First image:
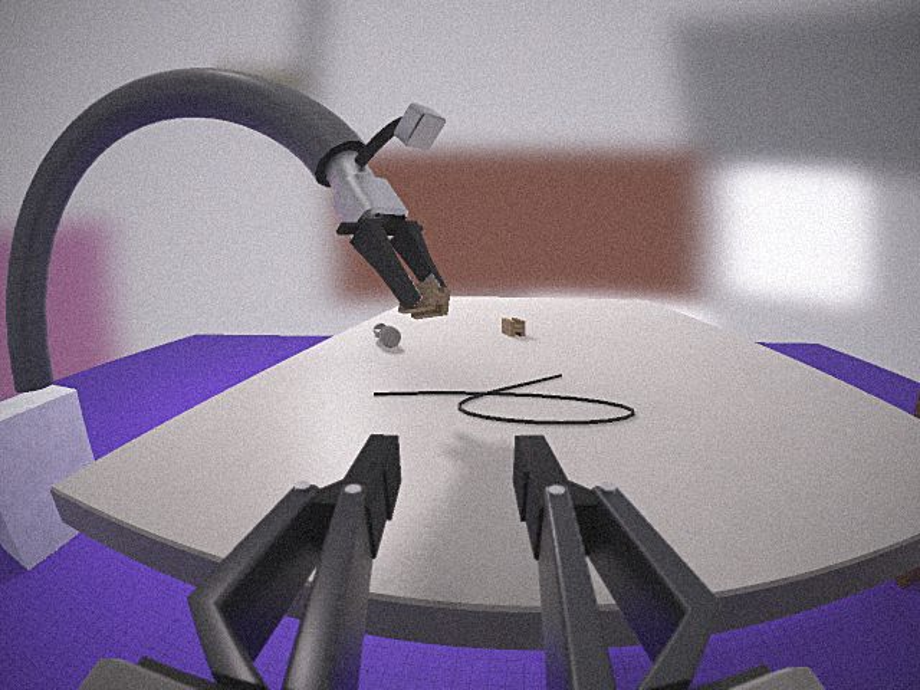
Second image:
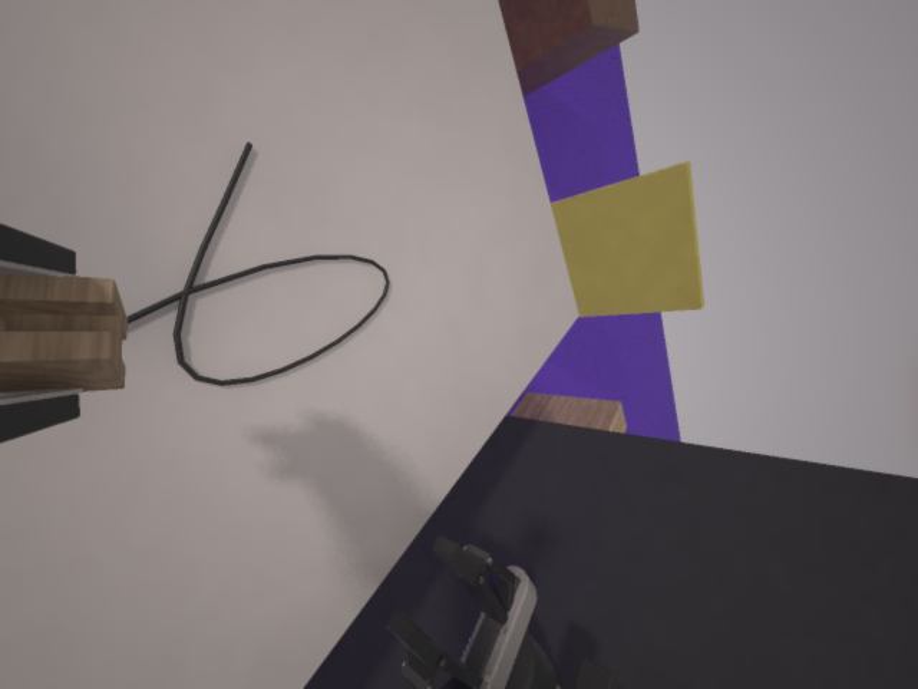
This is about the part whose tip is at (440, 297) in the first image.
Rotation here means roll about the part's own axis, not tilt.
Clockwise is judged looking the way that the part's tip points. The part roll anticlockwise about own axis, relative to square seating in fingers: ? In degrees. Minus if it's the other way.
+24
